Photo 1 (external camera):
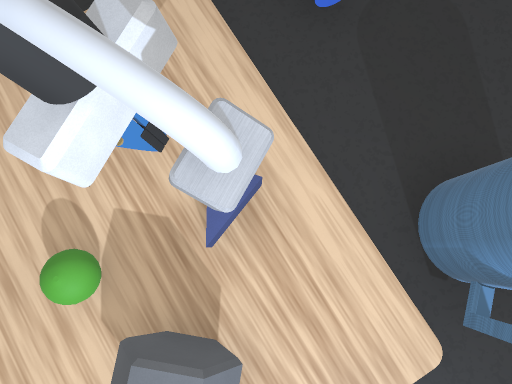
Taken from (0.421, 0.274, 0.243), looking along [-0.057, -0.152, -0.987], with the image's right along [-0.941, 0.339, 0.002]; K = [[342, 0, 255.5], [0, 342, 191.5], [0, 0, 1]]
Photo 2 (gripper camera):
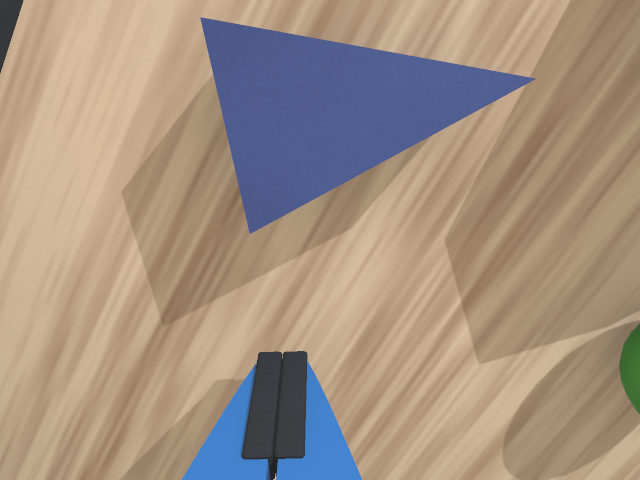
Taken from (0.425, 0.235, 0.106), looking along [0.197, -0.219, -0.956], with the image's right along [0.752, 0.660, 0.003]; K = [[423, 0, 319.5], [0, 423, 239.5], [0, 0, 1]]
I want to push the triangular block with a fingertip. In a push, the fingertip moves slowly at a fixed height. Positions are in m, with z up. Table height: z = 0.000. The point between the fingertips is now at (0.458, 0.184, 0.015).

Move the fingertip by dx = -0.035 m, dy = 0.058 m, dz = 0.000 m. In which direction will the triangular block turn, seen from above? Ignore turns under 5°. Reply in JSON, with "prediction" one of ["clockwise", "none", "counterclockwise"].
{"prediction": "clockwise"}

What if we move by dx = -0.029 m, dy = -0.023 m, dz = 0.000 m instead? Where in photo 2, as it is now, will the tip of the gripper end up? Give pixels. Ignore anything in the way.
(132, 356)

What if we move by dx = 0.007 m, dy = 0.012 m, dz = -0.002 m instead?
(335, 345)
